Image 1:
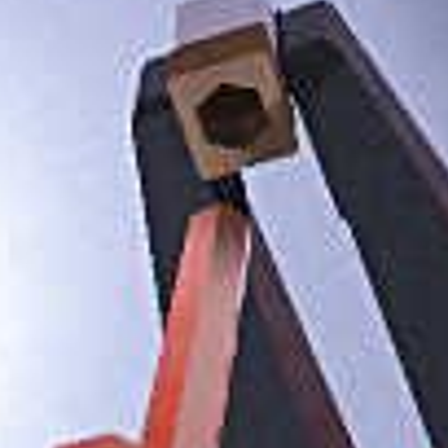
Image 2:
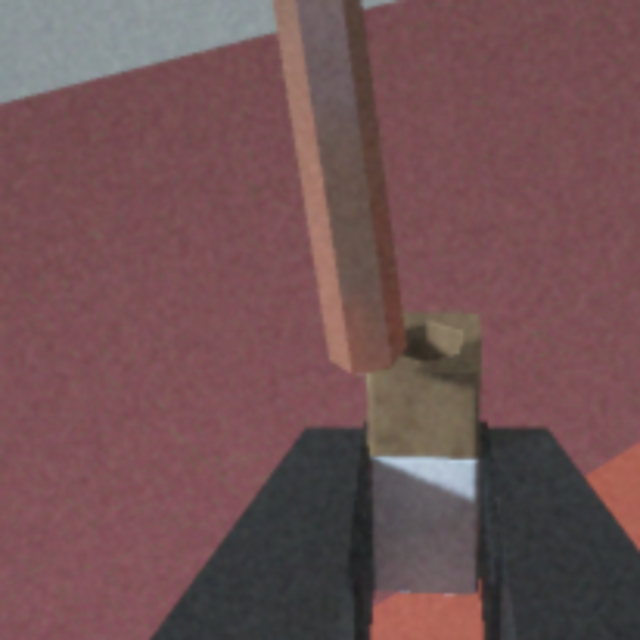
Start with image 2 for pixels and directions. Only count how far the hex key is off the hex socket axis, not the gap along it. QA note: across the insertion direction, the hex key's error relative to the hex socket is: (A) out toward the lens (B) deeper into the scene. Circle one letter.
A

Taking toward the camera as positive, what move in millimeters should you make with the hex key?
-9.1 mm

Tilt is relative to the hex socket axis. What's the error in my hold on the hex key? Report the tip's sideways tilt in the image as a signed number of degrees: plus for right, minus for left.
6°

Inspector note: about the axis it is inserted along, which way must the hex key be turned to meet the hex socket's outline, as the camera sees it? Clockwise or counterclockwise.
counterclockwise

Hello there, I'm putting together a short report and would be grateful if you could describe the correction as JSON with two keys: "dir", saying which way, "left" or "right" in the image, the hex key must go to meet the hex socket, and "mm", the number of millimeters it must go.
{"dir": "right", "mm": 5.0}
